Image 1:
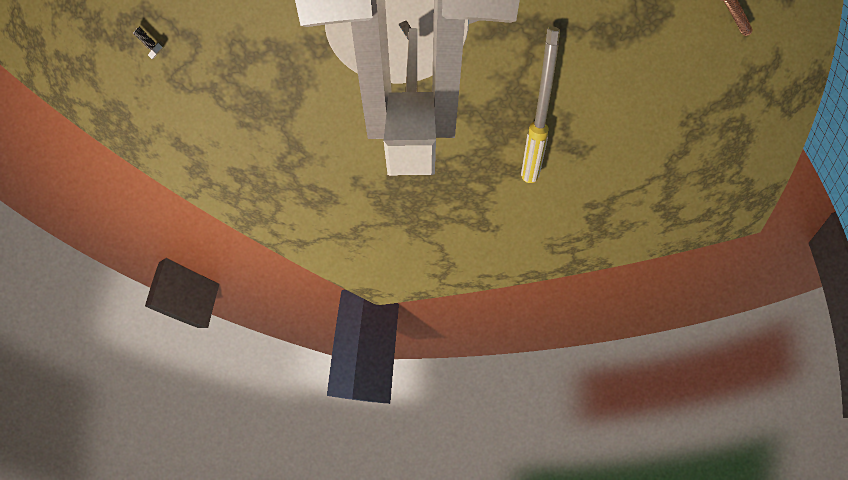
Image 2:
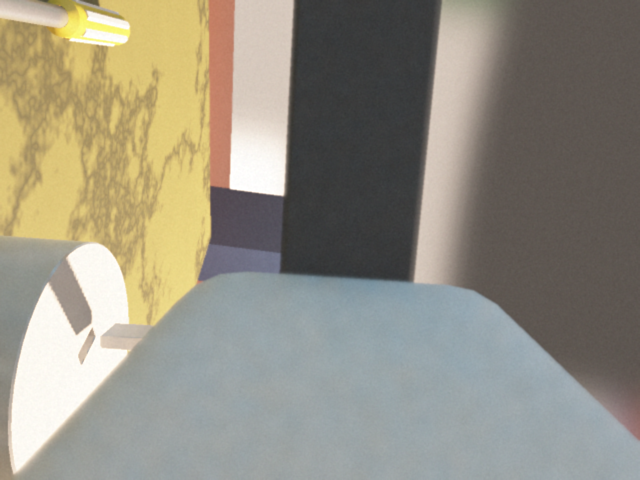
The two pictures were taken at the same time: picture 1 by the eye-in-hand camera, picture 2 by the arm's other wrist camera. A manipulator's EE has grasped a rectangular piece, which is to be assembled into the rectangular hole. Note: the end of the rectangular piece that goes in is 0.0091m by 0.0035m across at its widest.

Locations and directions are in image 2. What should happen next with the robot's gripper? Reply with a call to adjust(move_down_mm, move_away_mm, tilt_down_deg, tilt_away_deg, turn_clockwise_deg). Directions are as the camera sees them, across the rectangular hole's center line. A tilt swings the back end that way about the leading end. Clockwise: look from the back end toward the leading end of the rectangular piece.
adjust(2.8, -0.3, 0, 1, -27)
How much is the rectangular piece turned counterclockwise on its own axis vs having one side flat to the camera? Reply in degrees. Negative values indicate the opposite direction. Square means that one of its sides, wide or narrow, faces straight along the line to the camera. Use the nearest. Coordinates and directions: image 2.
22
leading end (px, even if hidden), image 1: (413, 37)
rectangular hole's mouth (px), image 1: (407, 30)
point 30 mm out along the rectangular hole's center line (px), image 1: (405, 63)
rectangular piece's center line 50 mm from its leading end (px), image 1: (411, 104)
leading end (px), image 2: (107, 335)
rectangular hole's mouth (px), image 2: (87, 345)
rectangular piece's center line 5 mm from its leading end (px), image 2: (127, 336)
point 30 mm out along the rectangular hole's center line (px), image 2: (210, 353)
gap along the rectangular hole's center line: 0.4 cm
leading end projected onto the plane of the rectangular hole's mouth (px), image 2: (89, 334)
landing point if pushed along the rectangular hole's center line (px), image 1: (413, 33)
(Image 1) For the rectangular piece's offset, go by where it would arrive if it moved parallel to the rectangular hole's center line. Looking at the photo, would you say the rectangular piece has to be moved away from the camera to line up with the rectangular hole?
No
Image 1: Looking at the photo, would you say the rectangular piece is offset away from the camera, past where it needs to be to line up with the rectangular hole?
Yes
